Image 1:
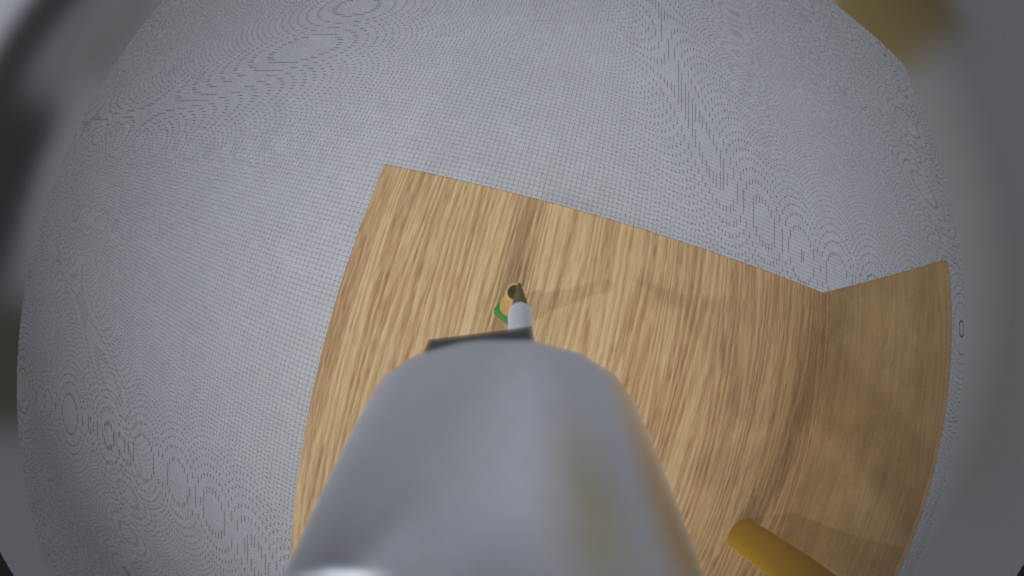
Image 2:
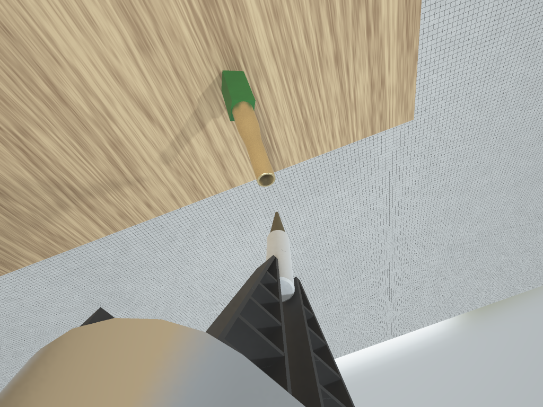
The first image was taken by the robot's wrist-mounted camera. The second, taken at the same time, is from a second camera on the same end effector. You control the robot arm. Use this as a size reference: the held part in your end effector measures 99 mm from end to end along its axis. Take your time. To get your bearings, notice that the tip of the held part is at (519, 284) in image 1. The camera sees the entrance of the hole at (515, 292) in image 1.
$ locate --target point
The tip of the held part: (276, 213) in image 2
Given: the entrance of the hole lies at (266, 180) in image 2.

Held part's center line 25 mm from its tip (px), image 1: (519, 298)
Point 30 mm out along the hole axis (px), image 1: (517, 285)
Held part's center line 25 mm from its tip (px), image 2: (277, 226)
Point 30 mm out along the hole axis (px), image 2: (276, 207)
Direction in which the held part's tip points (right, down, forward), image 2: [0.00, -0.33, 0.94]
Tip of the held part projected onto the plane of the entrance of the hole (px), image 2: (265, 180)
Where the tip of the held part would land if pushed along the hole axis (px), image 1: (516, 292)
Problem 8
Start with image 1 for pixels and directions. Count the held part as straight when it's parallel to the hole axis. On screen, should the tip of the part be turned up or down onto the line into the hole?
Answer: down
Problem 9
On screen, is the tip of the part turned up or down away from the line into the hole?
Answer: up
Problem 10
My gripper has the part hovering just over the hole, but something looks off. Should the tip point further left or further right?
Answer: Further left.
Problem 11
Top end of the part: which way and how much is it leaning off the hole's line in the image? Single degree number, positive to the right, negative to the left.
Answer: -3°
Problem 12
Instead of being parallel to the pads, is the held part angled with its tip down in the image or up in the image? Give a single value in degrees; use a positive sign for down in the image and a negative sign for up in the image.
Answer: 0
